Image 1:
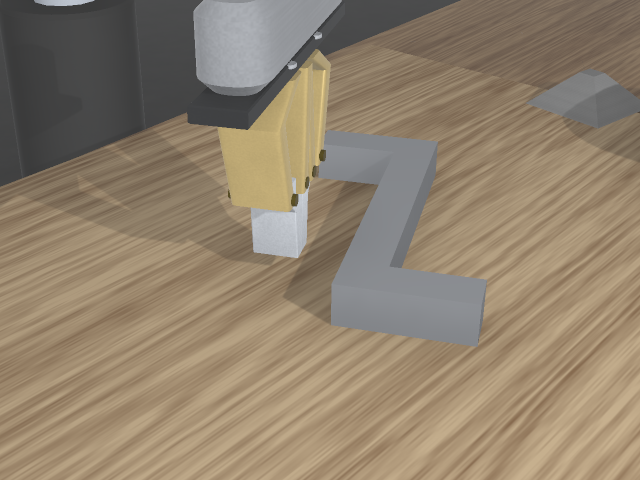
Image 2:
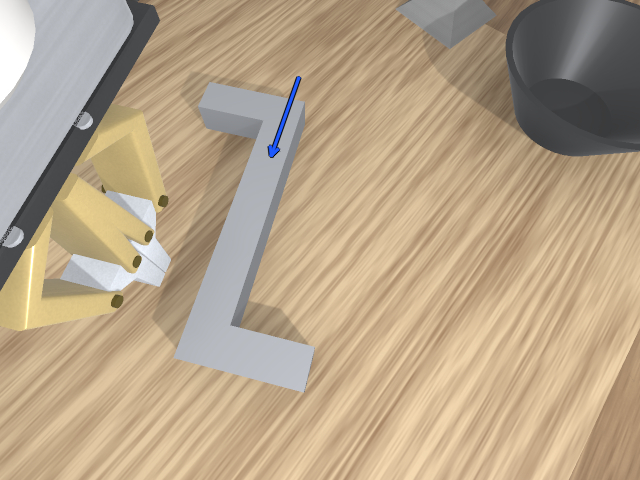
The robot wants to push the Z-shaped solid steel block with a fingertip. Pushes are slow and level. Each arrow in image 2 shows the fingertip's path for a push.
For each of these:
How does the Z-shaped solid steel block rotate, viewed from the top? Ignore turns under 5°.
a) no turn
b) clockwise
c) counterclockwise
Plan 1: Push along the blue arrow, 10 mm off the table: a
